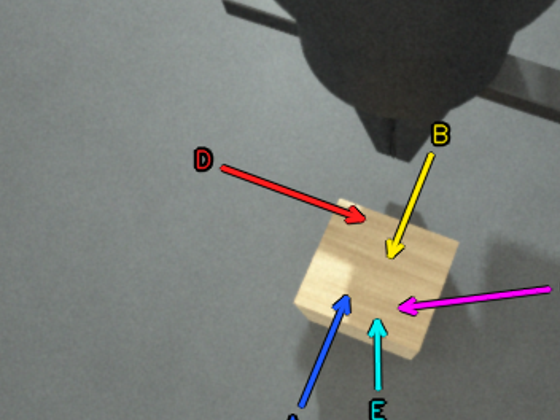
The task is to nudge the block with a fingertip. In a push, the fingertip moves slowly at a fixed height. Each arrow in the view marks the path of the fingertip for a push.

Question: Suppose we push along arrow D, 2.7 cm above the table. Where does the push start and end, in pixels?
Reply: From (222, 168) to (361, 218)

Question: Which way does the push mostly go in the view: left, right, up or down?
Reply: right

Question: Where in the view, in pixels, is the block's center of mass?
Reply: (377, 284)

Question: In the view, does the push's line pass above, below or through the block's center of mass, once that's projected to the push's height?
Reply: Above it

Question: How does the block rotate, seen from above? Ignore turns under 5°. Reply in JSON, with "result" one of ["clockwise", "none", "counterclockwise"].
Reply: {"result": "clockwise"}
